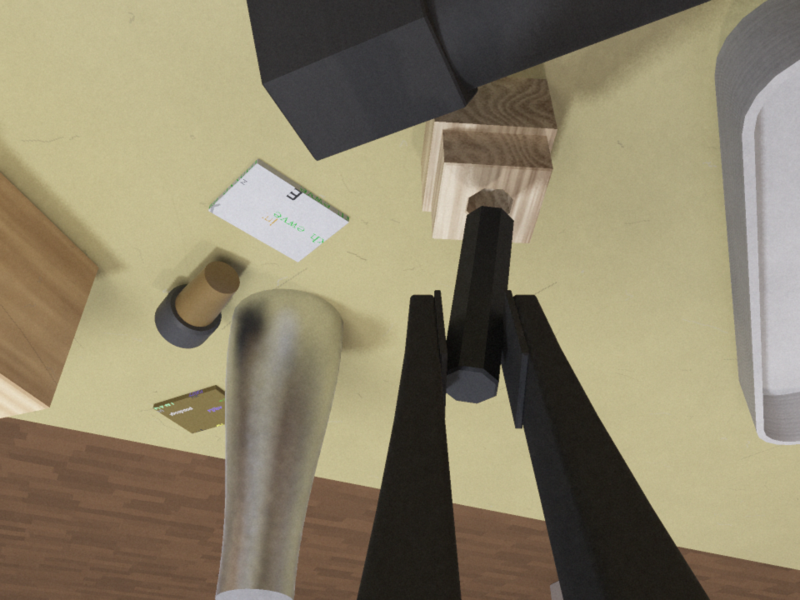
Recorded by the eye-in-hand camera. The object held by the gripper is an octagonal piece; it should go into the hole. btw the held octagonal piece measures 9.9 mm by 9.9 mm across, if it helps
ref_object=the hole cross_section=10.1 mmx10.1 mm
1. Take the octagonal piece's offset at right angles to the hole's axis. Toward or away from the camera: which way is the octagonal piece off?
Toward the camera

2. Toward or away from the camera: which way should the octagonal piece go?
Away from the camera

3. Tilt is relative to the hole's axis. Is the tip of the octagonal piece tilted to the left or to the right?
The tip is tilted to the right.

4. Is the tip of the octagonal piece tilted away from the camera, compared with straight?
Yes

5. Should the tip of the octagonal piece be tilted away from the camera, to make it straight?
No
